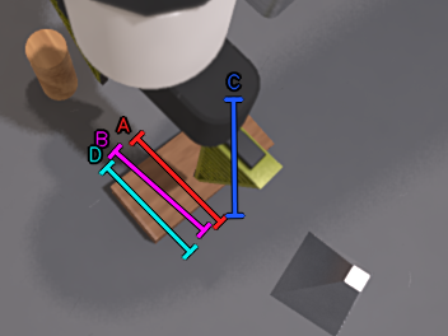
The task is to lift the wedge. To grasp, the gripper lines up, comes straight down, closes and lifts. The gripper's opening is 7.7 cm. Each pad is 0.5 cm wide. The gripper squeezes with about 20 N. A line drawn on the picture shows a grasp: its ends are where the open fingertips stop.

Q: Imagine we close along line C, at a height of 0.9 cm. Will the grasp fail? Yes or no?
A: Yes
